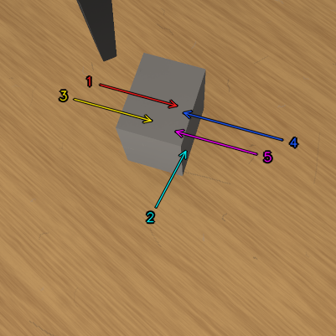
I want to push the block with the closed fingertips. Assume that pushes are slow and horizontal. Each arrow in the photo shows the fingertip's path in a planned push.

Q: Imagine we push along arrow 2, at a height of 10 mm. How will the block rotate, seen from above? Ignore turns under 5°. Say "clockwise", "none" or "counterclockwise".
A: counterclockwise
